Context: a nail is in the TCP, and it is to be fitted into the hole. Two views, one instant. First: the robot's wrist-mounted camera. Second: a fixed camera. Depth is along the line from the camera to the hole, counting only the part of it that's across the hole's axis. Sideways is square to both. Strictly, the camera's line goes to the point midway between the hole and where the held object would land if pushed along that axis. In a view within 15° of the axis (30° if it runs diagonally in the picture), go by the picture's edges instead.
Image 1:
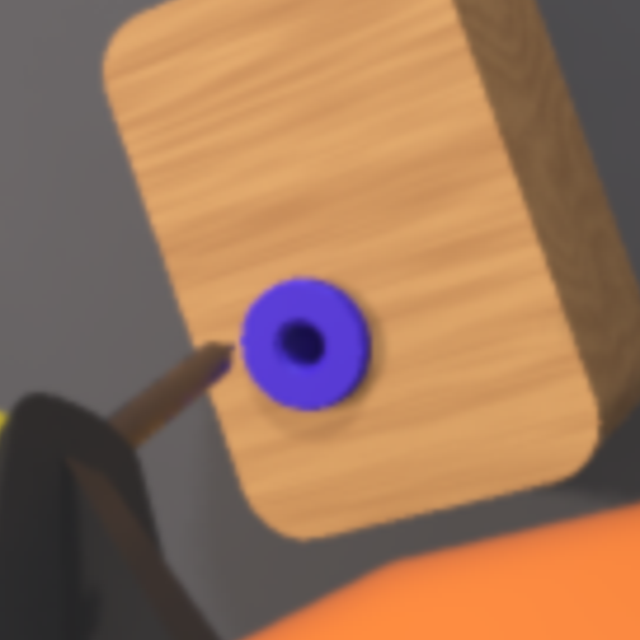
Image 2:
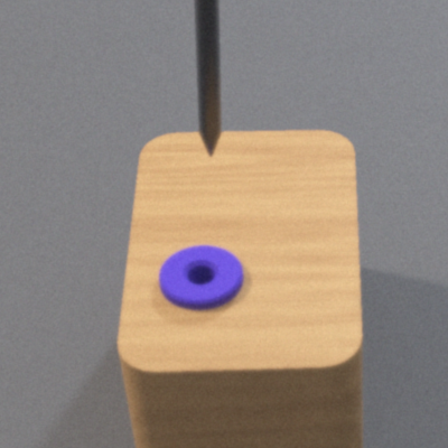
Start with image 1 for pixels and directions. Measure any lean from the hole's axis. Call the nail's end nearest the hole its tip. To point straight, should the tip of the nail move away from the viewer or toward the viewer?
toward

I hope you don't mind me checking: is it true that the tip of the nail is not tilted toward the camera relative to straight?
Yes

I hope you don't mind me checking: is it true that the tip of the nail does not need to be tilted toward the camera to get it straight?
No

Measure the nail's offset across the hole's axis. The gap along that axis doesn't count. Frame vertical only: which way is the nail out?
Toward the top

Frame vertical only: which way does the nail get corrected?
Toward the bottom

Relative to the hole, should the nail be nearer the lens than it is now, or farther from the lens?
Farther

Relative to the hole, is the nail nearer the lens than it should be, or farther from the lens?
Nearer

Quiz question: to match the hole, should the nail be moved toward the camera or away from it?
Away from it

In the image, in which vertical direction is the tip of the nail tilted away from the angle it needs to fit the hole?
Up

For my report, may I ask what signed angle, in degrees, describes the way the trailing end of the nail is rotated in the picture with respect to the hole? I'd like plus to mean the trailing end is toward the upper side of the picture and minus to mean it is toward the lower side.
-5.7°
